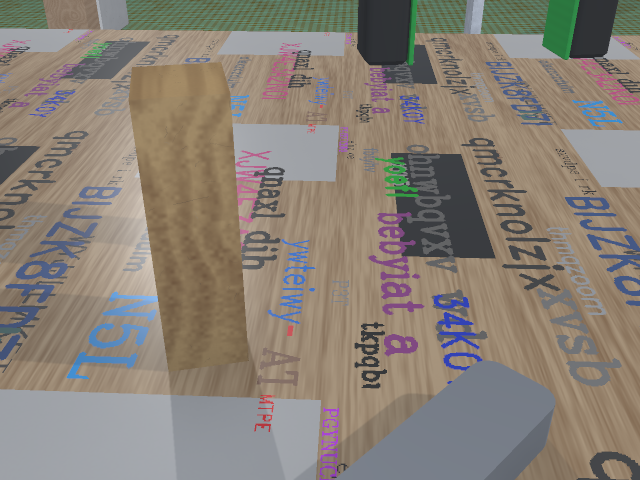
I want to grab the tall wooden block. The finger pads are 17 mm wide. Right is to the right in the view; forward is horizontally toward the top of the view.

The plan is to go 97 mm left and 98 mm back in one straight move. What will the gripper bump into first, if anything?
The tall wooden block
